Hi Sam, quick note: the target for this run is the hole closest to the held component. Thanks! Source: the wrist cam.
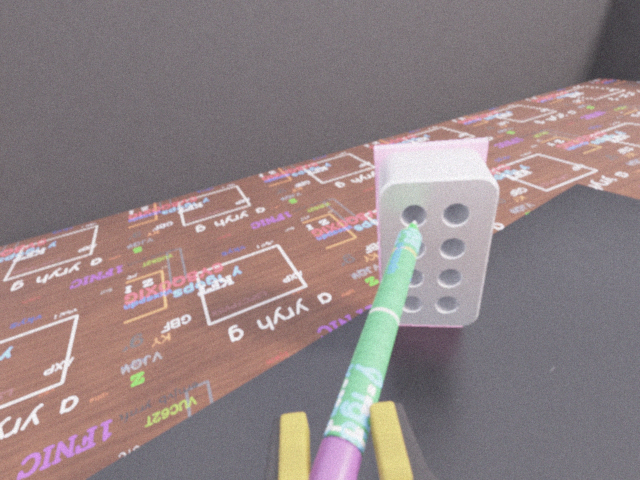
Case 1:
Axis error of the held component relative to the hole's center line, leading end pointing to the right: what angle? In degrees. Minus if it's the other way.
13
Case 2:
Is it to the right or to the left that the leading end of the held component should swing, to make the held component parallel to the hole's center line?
Left
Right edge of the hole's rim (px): (426, 214)
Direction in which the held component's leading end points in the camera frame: [0.37, -0.55, 0.75]
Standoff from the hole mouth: 6.7 mm
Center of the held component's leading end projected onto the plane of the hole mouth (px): (413, 216)
